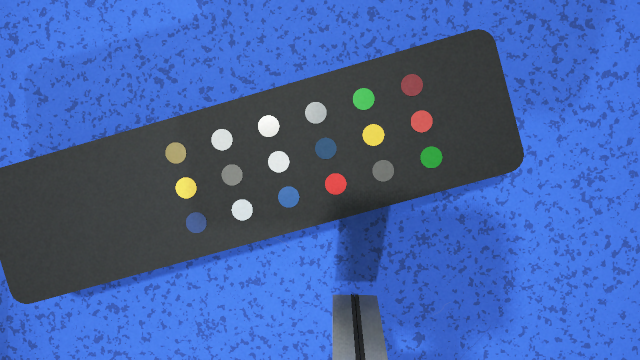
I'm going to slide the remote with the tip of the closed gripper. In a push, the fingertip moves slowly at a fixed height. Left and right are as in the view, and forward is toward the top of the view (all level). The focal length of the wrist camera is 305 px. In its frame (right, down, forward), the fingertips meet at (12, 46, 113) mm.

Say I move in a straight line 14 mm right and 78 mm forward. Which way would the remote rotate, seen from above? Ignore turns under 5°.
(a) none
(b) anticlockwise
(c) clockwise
b
